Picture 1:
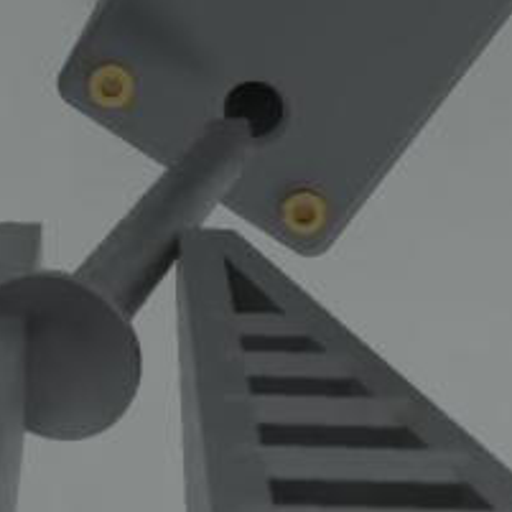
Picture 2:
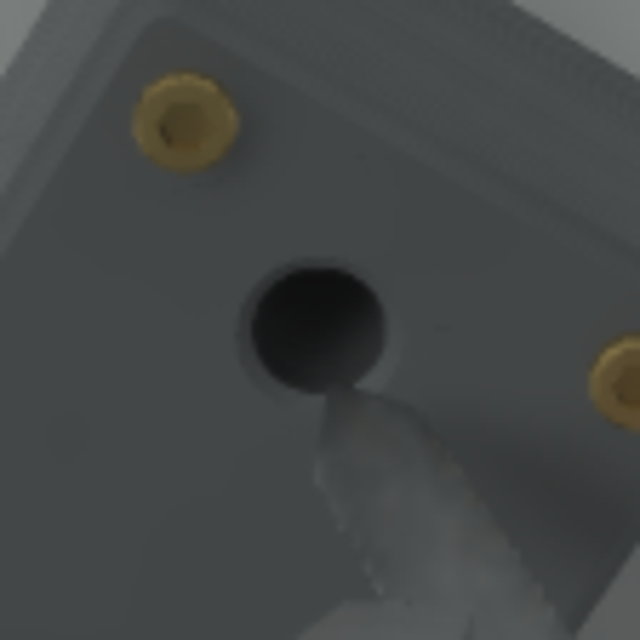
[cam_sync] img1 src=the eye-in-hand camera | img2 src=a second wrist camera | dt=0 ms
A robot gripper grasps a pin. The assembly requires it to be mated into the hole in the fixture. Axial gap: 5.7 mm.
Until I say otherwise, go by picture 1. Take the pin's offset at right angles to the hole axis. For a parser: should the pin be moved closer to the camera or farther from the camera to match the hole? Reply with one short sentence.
It should be moved farther from the camera.
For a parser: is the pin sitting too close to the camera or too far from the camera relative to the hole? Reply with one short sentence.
It is too close to the camera.
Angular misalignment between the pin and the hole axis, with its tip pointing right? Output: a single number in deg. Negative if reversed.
12
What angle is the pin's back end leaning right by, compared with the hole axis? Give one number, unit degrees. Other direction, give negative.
-12
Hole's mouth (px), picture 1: [252, 111]
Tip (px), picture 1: [245, 121]
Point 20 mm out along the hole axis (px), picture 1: [246, 175]
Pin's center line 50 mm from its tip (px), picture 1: [93, 307]
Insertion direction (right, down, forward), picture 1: [0.10, -0.29, 0.95]
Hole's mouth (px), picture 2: [319, 336]
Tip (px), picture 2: [335, 390]
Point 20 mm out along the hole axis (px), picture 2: [325, 488]
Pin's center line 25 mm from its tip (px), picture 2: [465, 605]
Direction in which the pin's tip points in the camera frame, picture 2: [-0.31, -0.32, 0.89]
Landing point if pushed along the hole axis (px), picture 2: [333, 350]
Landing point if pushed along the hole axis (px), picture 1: [247, 104]
